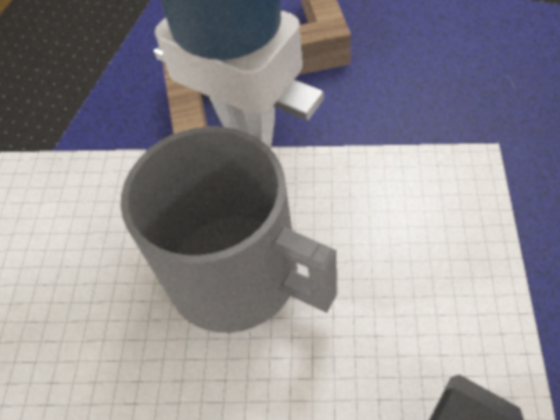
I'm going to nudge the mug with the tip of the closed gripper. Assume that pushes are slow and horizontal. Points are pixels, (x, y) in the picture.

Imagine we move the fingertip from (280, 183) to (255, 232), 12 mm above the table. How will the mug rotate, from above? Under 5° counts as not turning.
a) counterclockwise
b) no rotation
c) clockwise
b
